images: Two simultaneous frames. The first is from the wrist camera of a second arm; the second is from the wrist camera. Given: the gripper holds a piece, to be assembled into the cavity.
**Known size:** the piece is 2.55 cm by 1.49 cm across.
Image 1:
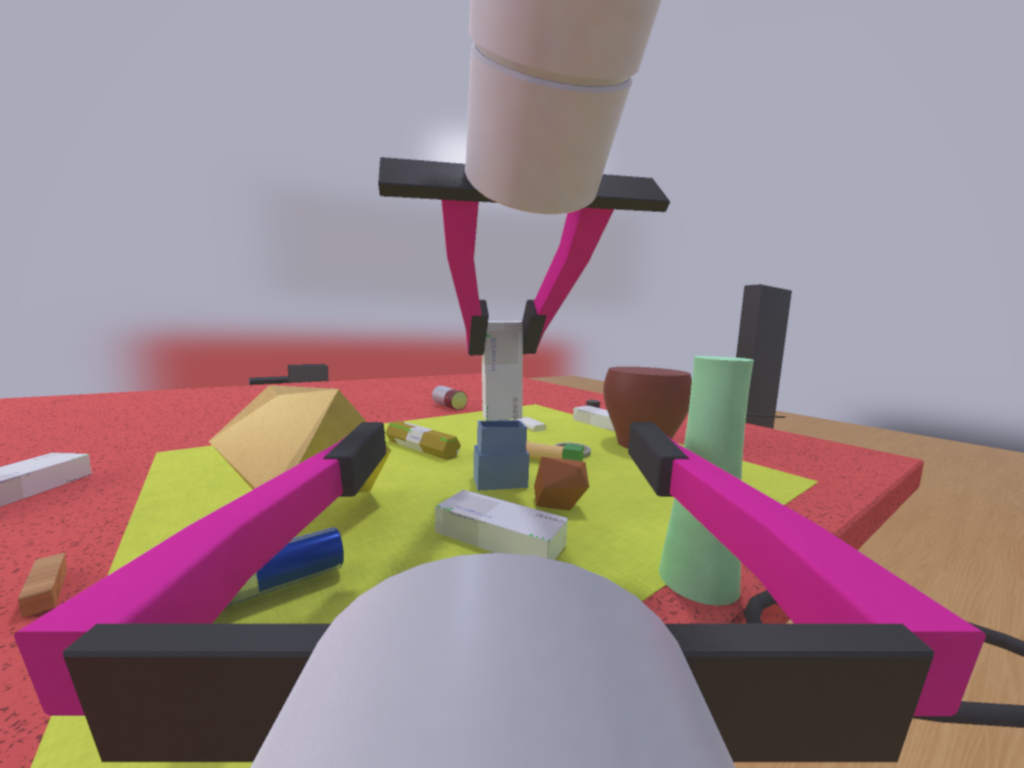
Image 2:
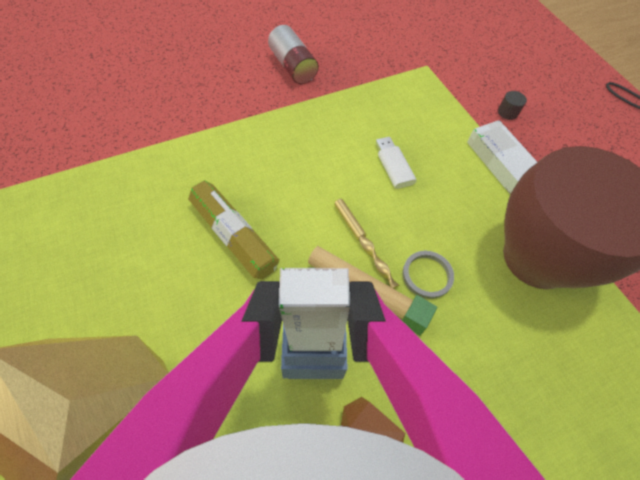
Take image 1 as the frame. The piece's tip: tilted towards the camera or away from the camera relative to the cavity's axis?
away
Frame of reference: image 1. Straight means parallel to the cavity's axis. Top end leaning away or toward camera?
toward
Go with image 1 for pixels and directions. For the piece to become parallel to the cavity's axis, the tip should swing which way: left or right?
left
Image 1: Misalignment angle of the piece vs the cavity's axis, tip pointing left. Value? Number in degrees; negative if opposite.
-2
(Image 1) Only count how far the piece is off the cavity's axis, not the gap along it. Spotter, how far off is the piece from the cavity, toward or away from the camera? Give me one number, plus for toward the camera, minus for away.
+1.4 mm
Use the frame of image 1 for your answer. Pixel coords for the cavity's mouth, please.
x=501, y=423
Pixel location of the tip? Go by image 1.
x=502, y=417
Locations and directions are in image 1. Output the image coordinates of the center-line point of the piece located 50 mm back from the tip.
x=501, y=346
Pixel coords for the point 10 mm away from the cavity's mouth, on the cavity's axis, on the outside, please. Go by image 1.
x=502, y=410
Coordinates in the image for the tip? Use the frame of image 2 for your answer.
x=315, y=335
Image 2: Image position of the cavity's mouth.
x=315, y=335
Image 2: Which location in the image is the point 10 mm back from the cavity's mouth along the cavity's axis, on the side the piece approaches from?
x=316, y=329
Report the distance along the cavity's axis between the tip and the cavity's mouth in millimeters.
5.1 mm
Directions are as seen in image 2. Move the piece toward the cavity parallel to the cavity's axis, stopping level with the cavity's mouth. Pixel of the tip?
x=315, y=338
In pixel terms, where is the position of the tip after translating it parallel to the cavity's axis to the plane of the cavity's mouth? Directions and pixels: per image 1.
x=502, y=424
